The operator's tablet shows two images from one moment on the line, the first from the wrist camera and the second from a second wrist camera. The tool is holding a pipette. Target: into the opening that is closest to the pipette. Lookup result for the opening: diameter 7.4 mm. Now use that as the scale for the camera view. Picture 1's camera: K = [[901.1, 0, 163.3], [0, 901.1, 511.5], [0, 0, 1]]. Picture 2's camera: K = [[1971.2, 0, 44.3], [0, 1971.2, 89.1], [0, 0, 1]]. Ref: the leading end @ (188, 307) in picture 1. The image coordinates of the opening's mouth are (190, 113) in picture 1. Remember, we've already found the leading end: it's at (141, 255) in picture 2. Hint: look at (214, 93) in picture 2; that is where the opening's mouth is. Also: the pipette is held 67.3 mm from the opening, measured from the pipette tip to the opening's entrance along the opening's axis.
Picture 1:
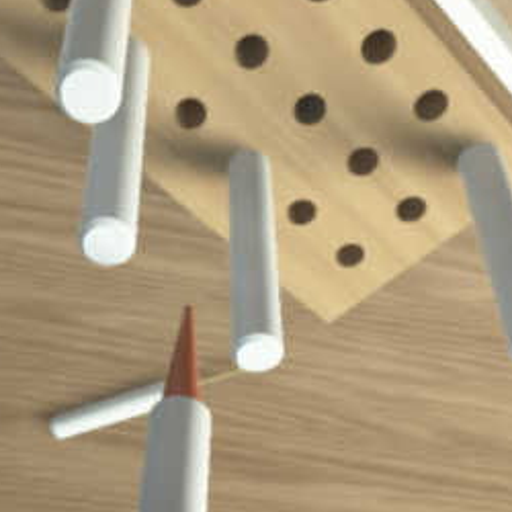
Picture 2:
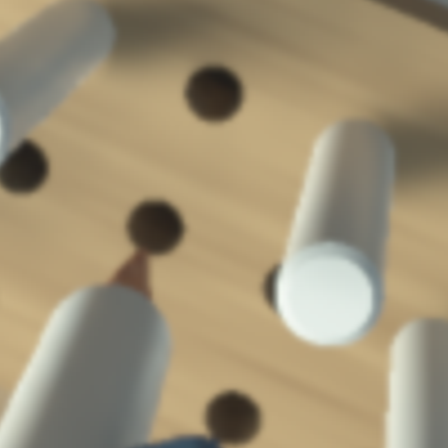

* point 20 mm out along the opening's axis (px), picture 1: (189, 165)
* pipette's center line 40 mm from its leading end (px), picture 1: (173, 485)
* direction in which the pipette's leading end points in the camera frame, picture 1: [0.07, -0.79, 0.61]
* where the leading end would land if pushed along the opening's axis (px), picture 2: (218, 117)
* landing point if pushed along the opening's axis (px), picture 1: (192, 100)

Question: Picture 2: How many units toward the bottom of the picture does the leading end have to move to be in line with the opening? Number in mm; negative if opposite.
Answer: -2.9

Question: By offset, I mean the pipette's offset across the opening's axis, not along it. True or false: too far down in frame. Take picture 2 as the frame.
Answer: True

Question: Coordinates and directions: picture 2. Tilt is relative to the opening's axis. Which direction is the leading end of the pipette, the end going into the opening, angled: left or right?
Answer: left

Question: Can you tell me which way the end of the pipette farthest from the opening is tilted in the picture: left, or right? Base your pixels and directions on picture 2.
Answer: Right

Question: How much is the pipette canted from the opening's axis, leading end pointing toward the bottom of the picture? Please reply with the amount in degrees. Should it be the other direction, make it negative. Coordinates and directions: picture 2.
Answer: 0
